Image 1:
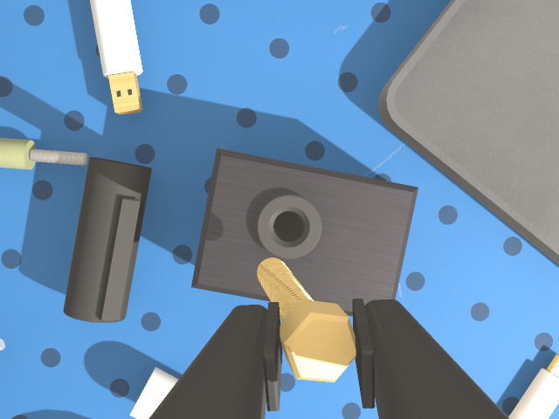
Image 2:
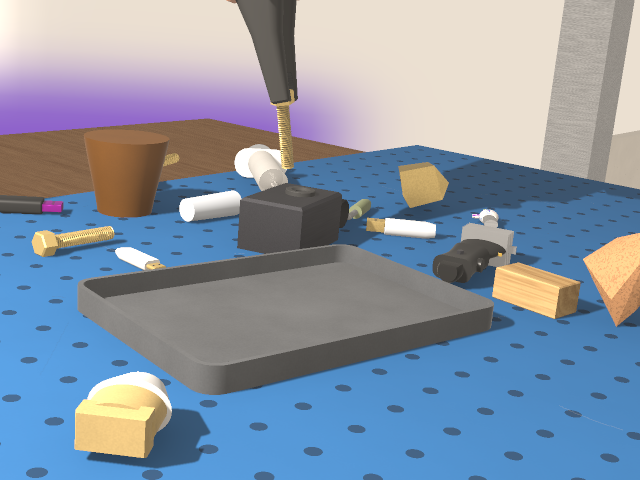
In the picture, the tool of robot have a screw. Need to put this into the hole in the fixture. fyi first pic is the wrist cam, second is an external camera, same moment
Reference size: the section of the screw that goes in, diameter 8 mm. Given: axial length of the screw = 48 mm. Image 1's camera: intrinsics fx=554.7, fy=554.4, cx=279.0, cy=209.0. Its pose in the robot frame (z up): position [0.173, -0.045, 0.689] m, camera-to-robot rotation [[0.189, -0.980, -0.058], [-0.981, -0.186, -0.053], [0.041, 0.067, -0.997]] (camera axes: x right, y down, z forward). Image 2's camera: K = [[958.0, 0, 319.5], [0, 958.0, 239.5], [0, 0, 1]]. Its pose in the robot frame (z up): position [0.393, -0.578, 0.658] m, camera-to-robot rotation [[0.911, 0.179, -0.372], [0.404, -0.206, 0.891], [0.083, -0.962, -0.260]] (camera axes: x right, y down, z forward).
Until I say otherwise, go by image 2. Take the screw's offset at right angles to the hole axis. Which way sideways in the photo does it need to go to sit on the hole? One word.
right
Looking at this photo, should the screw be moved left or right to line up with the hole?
It should be moved right.
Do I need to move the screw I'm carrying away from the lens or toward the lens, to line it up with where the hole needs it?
I need to move it toward the lens.
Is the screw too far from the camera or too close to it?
Too far from the camera, by 7.6 mm.
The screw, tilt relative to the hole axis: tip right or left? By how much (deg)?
9° right
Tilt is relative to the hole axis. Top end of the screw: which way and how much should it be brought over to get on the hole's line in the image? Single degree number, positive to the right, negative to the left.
9°
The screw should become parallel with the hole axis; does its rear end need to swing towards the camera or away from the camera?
Away
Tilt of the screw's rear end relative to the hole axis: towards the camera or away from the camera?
Towards
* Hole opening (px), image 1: (289, 226)
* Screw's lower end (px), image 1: (271, 271)
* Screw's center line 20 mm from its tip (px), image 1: (288, 297)
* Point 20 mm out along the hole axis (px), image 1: (294, 235)
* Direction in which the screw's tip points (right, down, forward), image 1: [-0.21, -0.18, 0.96]
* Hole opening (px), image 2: (300, 189)
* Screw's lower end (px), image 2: (287, 167)
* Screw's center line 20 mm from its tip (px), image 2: (285, 135)
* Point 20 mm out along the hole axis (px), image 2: (303, 157)
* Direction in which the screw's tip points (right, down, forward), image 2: [0.07, 0.92, 0.39]
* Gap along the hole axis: 11.5 mm
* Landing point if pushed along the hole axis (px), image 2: (286, 185)
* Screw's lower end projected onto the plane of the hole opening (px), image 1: (270, 264)
